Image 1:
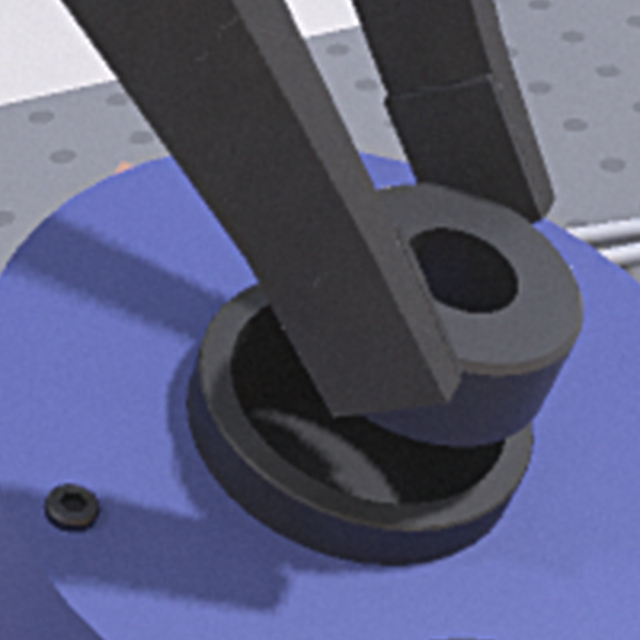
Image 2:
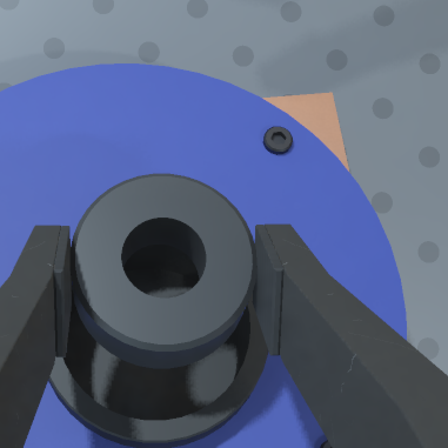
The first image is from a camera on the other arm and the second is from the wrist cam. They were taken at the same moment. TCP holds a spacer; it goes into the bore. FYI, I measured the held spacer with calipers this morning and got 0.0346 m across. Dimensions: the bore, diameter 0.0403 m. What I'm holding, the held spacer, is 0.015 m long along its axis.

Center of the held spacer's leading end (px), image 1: (427, 348)
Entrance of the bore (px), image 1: (372, 391)
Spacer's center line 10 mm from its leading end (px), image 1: (450, 295)
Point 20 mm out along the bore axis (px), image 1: (416, 289)
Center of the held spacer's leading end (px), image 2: (159, 281)
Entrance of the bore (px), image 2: (153, 321)
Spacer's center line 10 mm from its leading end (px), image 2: (162, 264)
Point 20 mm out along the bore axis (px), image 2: (156, 292)
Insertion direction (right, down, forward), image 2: [0.00, 0.42, 0.91]
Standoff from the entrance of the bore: 13 mm
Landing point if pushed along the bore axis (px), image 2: (157, 300)
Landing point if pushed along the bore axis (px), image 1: (399, 410)
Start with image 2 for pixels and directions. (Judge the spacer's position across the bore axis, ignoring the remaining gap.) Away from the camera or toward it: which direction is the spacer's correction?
Toward the camera.
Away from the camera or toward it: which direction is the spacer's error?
Away from the camera.
